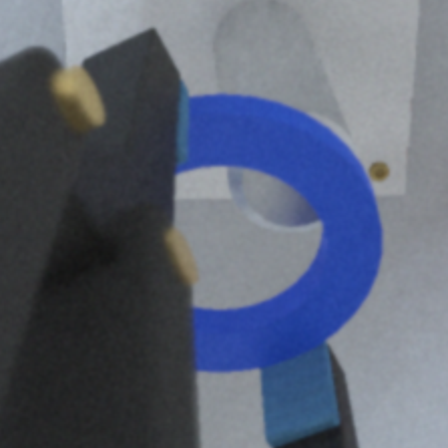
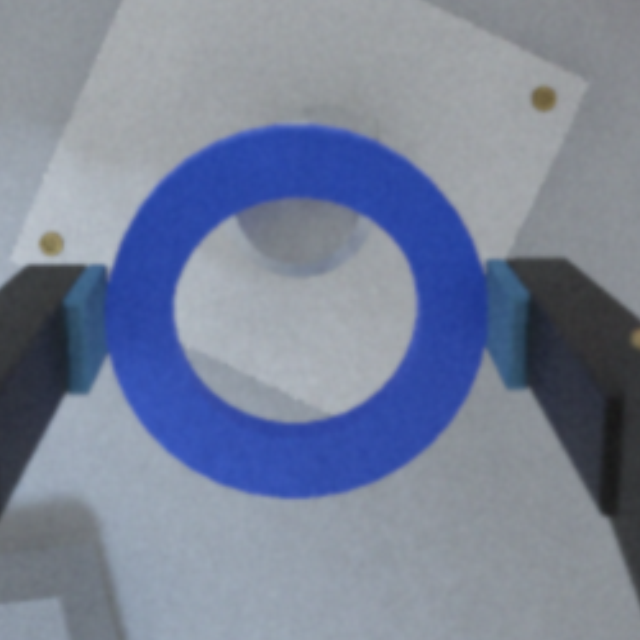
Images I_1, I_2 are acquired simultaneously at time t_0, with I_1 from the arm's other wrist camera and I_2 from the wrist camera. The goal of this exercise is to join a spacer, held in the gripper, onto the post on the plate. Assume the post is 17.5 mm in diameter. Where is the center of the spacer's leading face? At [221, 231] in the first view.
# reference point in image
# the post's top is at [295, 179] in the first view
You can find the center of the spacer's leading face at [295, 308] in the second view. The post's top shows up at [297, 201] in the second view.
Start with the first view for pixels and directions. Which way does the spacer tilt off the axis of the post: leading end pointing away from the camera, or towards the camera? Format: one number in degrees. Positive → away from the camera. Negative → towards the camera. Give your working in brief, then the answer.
If it were straight, the spacer would be seen about 28° from end-on
It's seen about 36° from end-on
Its tail end leans 36 - 28 = 8° away from the camera, so its leading end points towards the camera
Final answer: -8
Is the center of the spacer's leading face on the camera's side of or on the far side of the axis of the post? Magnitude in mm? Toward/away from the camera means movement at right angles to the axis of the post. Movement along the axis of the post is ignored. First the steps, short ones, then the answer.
Leading end at [221, 231], post at [295, 179]
Gap along the axis ≈ 4.7 mm
Pushed straight on, it lands at [219, 214]
Its miss has a component of 21.9 px away from the camera
Scale that way ≈ 6.88 px/mm
Offset = 21.9 / 6.88 = 3.2 mm
Final answer: far side, 3.2 mm
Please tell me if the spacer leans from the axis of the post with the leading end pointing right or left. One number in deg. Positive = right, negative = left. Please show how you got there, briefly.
Leading end at [221, 231]
10 mm back along its center line: [222, 280]
If it were straight, that would be at [224, 271]
The difference has a component of 3.9 px left
At about 8.44 px/mm, that's 3.9 / 8.44 = 0.5 mm
Its tail end leans asin(0.5 / 10) = 3° that way, so its leading end points right
Final answer: 3
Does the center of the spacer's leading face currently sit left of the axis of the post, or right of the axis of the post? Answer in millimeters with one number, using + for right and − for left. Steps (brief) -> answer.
Leading end at [221, 231], post at [295, 179]
Gap along the axis ≈ 4.7 mm
Pushed straight on, it lands at [219, 214]
Its miss has a component of 81.1 px left
Scale that way ≈ 7.71 px/mm
Offset = 81.1 / 7.71 = 10.5 mm
Final answer: -10.5
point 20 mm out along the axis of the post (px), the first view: [314, 256]
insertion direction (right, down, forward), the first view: [-0.08, -0.44, 0.90]
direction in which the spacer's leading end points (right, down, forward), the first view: [-0.06, -0.55, 0.83]
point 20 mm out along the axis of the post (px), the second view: [281, 223]
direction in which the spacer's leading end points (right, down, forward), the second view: [-0.04, -0.22, 0.97]
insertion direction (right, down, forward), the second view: [0.07, -0.14, 0.99]
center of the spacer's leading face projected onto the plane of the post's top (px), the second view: [299, 300]
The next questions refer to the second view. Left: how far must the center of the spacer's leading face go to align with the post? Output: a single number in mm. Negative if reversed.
0.2
